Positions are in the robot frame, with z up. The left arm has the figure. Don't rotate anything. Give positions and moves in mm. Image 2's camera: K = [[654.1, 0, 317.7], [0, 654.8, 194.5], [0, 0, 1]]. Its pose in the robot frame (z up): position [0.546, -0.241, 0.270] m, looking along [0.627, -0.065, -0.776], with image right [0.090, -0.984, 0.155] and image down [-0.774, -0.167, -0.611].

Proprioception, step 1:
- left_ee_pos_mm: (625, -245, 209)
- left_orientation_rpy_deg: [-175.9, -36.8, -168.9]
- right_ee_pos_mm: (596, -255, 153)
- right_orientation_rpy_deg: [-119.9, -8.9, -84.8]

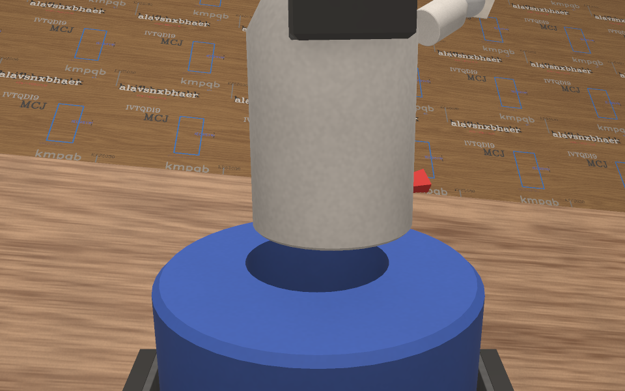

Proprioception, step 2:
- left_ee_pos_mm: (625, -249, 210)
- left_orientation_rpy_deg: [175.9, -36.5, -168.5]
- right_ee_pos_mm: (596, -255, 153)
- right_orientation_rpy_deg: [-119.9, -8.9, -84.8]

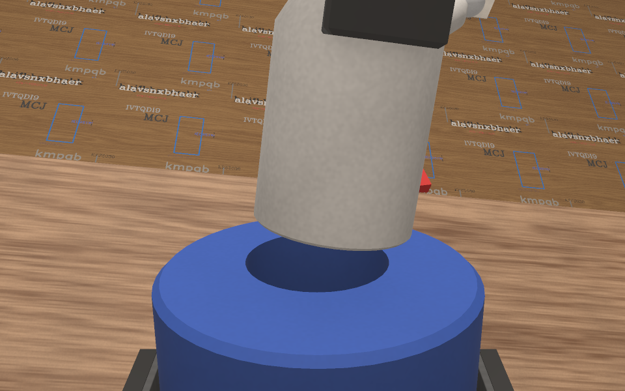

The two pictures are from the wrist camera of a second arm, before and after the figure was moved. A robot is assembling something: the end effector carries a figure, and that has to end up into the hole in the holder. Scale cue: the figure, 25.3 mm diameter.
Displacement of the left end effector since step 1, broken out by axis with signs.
(0, -4, 1)
